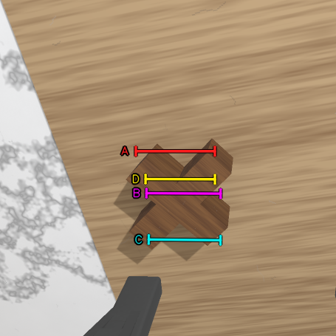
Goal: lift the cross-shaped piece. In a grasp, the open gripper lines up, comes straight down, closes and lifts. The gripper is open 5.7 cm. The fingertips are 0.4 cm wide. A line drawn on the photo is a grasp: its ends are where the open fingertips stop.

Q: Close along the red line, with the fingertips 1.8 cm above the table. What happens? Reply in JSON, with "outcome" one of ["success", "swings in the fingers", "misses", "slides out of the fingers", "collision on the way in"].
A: {"outcome": "collision on the way in"}
